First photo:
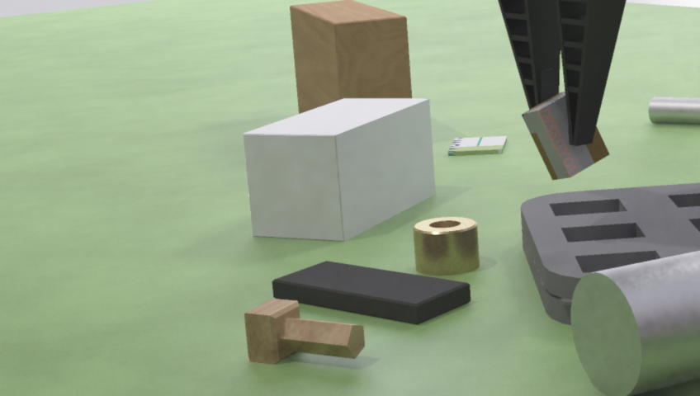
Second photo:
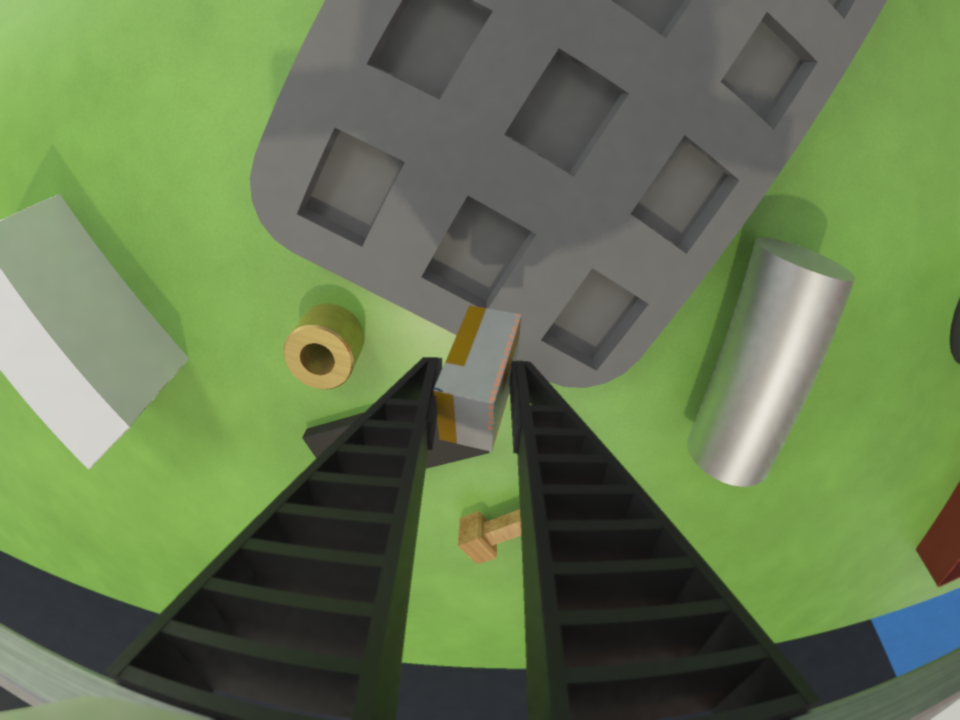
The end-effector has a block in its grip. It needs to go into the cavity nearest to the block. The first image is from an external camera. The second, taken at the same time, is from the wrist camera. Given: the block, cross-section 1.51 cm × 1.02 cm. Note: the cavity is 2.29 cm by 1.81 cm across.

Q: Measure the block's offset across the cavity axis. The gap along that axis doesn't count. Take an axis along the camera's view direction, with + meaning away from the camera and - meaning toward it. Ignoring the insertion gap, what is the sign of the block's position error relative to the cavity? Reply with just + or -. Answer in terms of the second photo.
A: +

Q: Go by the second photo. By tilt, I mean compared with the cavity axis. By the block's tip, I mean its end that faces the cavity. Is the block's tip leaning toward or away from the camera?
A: It's leaning toward the camera.

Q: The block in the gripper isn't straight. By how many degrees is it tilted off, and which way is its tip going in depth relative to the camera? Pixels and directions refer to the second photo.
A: 18°, tip toward the camera

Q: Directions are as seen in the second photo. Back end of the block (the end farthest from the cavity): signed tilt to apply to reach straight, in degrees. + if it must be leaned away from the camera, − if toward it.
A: -18°

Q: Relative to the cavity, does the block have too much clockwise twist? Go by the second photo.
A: No.

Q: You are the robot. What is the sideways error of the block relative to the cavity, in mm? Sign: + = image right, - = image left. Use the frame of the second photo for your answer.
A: +4.2 mm

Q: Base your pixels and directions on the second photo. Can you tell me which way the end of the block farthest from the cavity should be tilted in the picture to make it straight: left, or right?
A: Right
